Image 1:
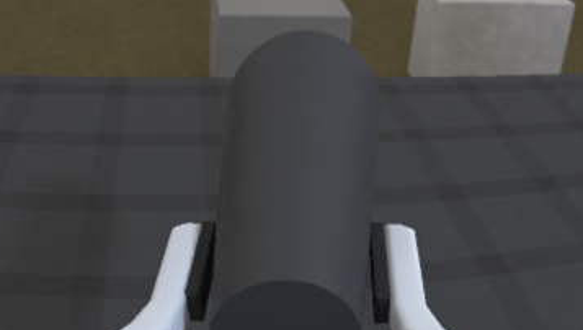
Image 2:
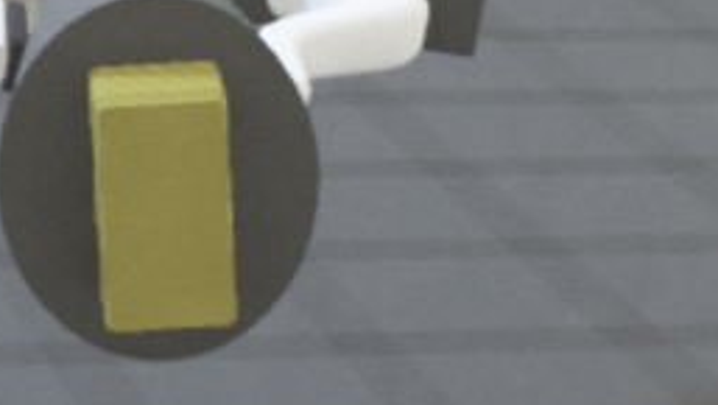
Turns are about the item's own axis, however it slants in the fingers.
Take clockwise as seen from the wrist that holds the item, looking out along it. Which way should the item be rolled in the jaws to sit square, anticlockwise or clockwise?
Anticlockwise
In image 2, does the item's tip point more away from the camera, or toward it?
Toward
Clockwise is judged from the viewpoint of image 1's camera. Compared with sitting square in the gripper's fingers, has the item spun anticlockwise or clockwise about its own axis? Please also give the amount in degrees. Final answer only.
Clockwise, 12°
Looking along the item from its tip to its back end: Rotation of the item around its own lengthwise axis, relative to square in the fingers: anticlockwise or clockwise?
Anticlockwise
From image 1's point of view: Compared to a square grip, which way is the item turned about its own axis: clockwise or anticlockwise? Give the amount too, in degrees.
Clockwise, 12°
